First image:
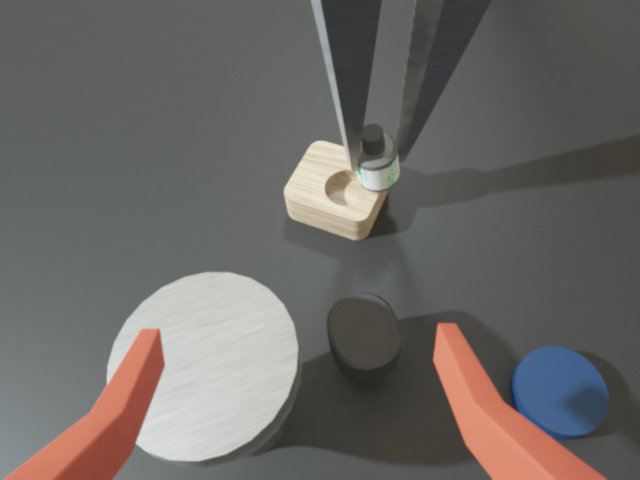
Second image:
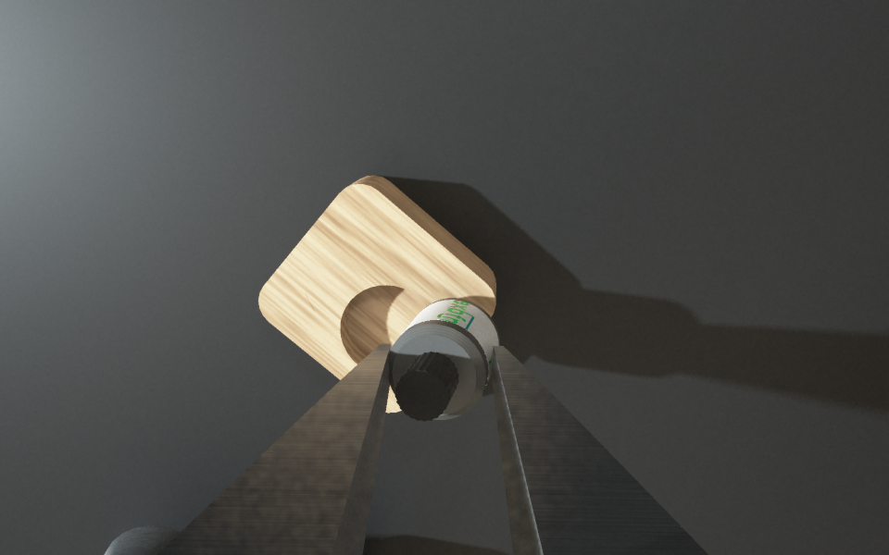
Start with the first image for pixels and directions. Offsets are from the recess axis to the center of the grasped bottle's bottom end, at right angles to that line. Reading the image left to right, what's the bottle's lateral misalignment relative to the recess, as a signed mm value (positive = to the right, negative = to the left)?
+18.8 mm

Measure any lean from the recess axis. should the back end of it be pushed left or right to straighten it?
right

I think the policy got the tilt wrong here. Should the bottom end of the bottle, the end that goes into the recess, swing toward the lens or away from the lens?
toward

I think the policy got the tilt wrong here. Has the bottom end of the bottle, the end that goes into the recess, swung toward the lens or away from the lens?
away

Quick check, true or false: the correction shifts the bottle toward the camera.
True

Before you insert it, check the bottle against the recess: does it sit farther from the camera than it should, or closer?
Farther
